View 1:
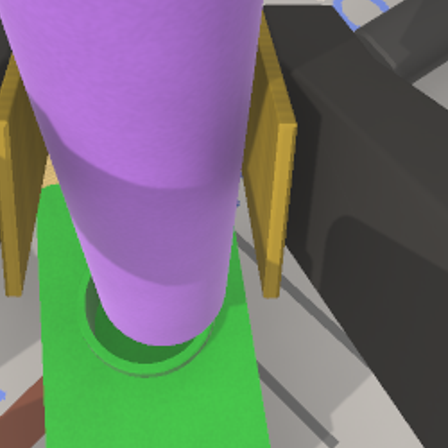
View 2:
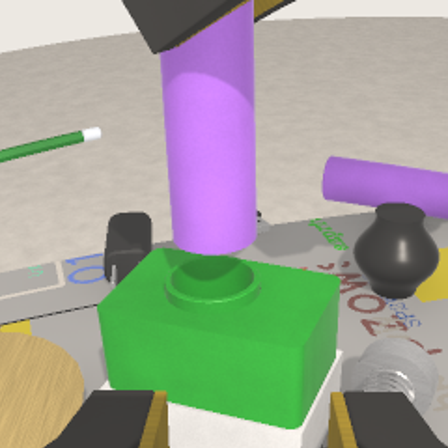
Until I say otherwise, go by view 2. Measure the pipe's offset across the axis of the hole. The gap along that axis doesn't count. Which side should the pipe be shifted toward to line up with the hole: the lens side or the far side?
the lens side
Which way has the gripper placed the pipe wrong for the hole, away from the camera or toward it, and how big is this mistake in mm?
Away from the camera, 3.8 mm.
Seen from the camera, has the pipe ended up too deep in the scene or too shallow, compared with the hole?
Too deep
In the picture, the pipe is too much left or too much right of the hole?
Too much right
